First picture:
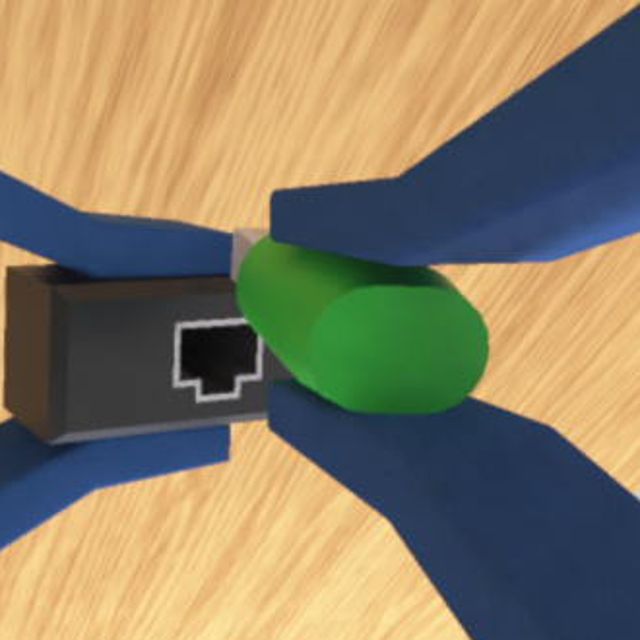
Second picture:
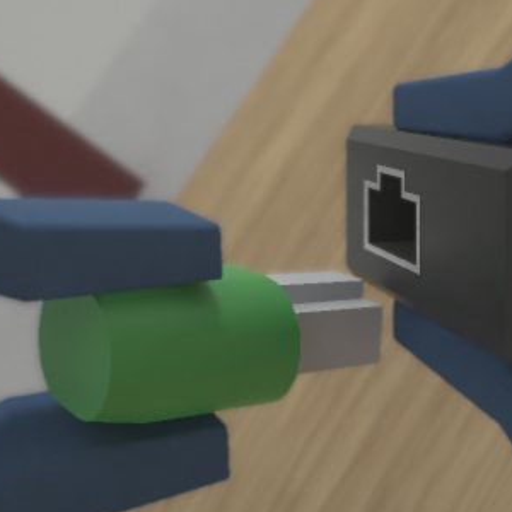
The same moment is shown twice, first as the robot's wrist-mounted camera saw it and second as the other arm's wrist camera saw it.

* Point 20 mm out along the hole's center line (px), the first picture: (323, 396)

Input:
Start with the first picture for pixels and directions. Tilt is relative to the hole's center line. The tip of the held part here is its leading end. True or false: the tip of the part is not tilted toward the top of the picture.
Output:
False

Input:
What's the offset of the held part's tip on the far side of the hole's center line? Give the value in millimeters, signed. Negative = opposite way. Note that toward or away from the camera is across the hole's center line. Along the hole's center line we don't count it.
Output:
2
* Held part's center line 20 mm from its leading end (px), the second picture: (212, 333)
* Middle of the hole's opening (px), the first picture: (218, 351)
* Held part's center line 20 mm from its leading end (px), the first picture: (331, 297)
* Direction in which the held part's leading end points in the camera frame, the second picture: [0.85, 0.09, 0.52]
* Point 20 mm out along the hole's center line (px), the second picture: (221, 230)
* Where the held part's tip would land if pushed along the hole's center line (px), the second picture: (364, 320)
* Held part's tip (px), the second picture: (347, 321)
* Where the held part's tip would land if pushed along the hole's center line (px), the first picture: (265, 250)
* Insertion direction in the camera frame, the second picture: [0.98, 0.00, 0.19]
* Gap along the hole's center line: 2 mm
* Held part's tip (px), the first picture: (276, 253)

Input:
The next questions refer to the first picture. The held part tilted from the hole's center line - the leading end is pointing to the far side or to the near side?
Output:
Far side
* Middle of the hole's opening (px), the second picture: (390, 223)

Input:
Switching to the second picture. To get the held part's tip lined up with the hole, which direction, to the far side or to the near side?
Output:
Near side

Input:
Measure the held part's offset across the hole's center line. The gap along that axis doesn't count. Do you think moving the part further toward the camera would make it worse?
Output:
No
